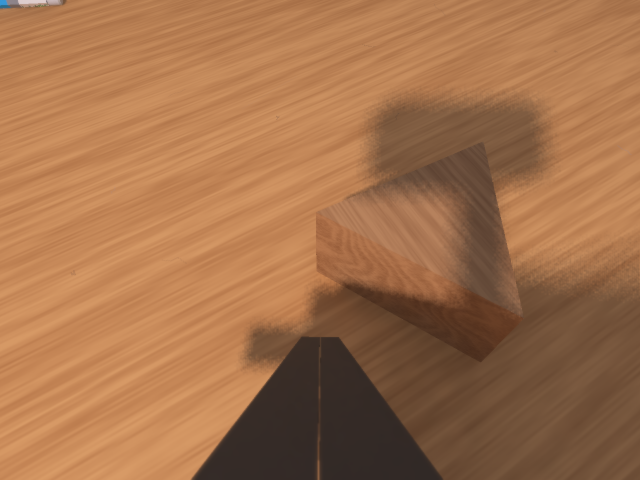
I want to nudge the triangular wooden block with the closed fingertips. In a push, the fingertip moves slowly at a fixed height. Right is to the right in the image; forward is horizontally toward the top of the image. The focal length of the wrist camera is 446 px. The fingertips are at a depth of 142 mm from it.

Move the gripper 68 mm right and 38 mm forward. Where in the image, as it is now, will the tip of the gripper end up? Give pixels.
[506, 254]

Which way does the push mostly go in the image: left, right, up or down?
right

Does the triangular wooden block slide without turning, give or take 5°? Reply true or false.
false

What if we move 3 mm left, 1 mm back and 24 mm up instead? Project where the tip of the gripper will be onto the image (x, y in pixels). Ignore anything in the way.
[310, 333]

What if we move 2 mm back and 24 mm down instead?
[319, 383]

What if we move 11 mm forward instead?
[319, 324]

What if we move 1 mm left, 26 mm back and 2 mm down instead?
[316, 447]
